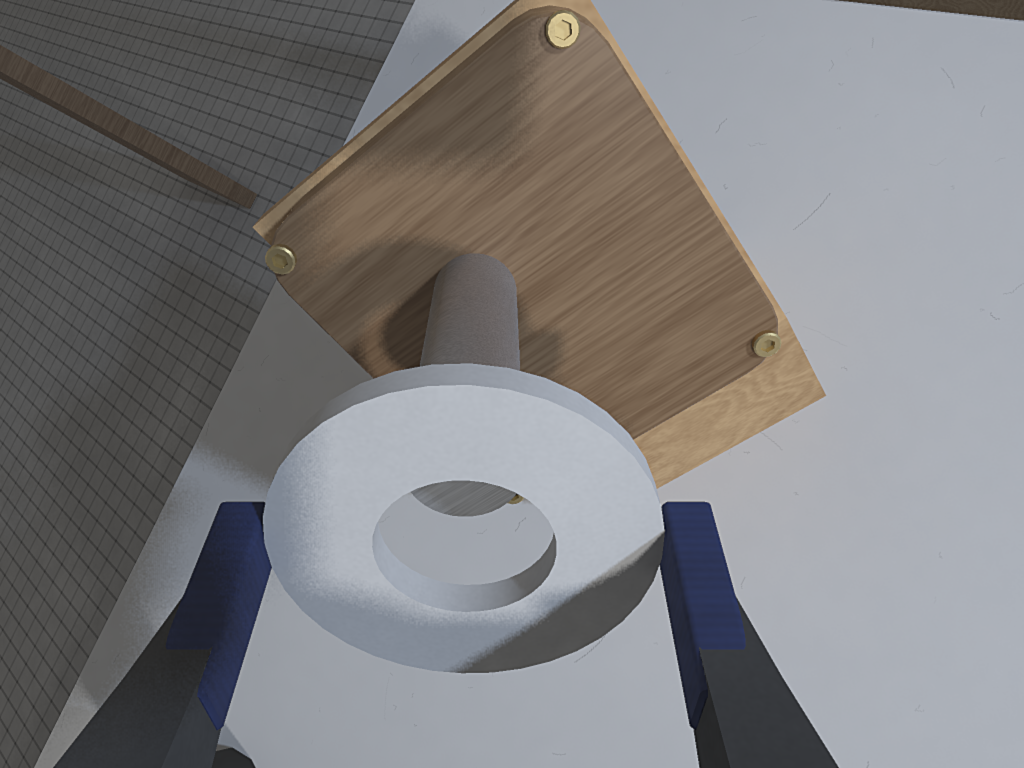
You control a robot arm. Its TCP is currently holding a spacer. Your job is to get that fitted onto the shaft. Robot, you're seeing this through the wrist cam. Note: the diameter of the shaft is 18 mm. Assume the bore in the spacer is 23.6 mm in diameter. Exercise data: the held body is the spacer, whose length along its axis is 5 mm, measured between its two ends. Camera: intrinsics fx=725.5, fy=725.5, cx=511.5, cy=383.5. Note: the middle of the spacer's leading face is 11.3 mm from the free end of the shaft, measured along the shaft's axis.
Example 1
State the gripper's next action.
It's lined up and straight, so push it straight on.

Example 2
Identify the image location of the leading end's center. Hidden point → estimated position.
(466, 524)

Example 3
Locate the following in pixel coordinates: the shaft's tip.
(463, 470)

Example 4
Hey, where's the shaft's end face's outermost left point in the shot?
(401, 467)

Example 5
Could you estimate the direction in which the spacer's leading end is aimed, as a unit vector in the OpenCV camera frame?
[0.00, -0.55, 0.84]

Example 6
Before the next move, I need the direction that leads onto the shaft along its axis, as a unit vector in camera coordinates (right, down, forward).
[-0.01, -0.53, 0.85]

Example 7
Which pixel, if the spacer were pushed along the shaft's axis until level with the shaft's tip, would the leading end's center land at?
(469, 471)
